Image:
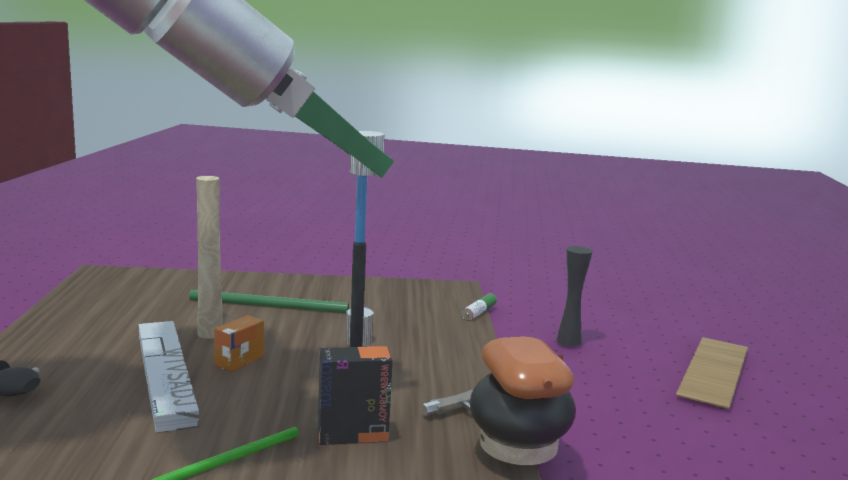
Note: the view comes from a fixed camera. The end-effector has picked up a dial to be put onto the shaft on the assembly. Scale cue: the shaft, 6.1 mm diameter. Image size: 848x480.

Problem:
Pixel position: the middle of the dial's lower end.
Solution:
[366, 172]
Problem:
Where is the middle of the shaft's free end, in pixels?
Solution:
[362, 175]
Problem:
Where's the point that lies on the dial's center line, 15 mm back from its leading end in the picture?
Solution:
[367, 146]
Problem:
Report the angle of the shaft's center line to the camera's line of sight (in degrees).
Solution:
78
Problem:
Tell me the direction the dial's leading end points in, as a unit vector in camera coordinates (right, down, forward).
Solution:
[-0.05, 0.96, 0.28]
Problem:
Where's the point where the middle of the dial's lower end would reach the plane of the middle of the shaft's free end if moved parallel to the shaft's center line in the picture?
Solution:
[366, 175]
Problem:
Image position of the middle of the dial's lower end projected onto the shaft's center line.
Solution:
[362, 172]
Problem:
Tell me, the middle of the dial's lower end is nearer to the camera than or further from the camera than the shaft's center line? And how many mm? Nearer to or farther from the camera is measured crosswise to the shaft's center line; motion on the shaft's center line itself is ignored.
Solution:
Hard to tell from this view: somewhere between 4 mm nearer and 8 mm further. I'd look again from closer, or from another side.
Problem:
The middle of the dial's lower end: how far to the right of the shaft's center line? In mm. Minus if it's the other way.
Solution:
2
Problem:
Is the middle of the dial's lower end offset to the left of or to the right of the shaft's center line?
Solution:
right
